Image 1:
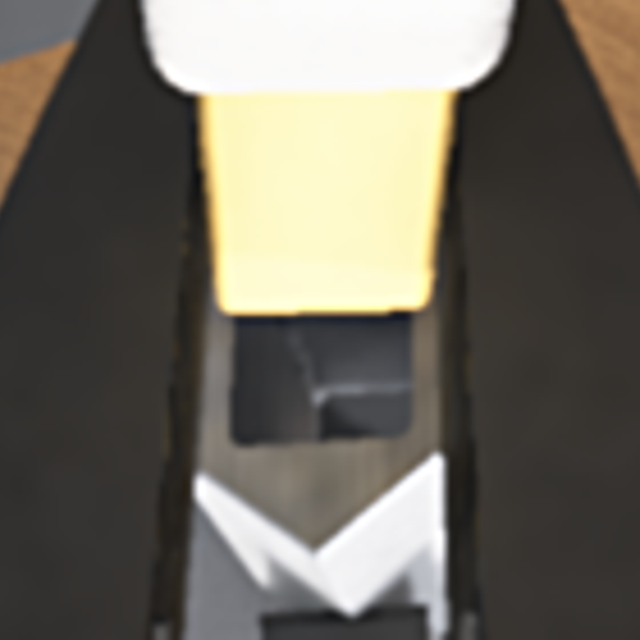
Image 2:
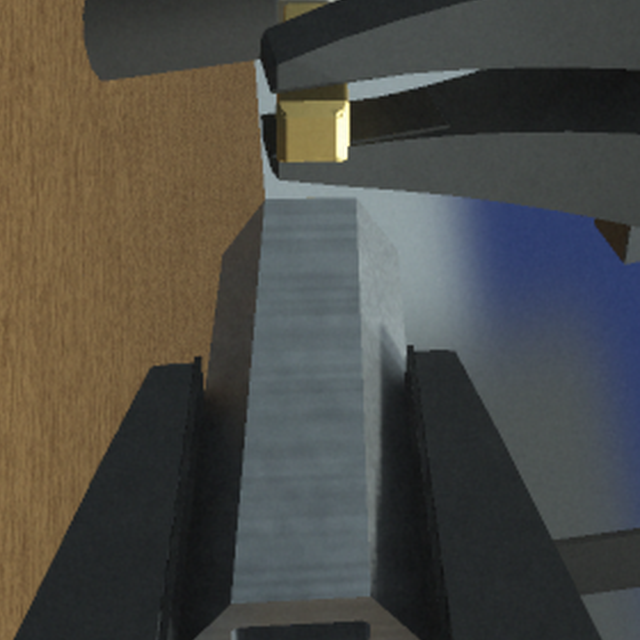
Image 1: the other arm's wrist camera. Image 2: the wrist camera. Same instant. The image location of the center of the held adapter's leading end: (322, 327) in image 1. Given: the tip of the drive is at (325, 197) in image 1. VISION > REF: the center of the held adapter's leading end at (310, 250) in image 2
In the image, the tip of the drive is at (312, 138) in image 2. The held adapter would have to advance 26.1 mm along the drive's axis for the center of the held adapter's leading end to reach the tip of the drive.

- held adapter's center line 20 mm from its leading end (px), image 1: (354, 401)
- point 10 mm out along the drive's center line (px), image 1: (324, 251)
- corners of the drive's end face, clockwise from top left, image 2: (281, 113), (342, 112), (341, 163), (282, 164)
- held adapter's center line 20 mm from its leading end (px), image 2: (307, 386)
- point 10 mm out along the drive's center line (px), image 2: (311, 177)
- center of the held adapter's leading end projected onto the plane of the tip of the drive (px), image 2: (312, 138)
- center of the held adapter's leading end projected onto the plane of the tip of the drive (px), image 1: (325, 197)
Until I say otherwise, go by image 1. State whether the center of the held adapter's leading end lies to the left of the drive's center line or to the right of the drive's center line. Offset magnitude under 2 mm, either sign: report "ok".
ok
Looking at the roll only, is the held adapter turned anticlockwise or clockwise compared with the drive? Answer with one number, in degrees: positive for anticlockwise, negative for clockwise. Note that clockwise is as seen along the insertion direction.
0
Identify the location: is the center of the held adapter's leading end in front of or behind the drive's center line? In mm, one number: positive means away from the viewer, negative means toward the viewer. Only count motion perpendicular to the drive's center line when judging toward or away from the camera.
0
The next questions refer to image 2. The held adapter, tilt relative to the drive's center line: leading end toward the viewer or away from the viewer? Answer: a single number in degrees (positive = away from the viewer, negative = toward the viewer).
-8
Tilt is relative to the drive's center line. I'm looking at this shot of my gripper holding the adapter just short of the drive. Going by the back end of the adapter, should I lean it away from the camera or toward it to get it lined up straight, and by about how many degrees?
Toward the camera, 8°
